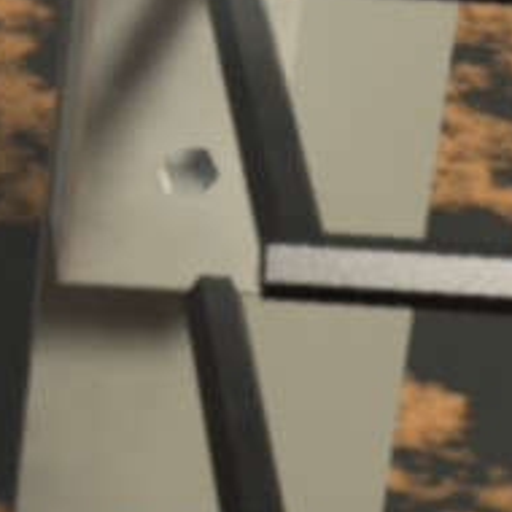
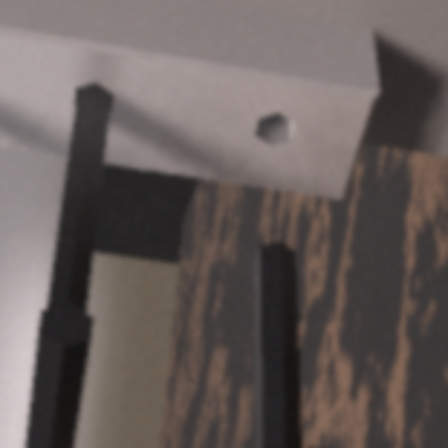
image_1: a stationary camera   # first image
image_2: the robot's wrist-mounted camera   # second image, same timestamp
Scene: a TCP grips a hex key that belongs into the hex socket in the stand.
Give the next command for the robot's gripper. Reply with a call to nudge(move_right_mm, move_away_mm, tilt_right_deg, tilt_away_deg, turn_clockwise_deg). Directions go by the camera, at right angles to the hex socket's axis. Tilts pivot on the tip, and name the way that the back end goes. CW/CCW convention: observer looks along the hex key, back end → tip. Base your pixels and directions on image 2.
nudge(0.2, 0.0, 0, 0, 0)

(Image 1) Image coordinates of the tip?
(212, 297)

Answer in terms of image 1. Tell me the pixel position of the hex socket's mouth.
(188, 172)

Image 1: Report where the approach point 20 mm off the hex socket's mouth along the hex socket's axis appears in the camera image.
(205, 262)

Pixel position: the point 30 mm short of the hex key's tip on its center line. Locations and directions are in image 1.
(241, 456)

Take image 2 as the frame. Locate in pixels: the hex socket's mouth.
(274, 129)

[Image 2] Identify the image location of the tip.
(276, 254)

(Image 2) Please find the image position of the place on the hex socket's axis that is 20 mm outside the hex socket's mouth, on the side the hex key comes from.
(276, 217)

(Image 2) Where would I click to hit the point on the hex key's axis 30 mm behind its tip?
(279, 422)

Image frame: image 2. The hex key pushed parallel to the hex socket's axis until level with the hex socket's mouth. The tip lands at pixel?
(273, 129)

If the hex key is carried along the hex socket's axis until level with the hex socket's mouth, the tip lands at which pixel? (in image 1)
(188, 170)
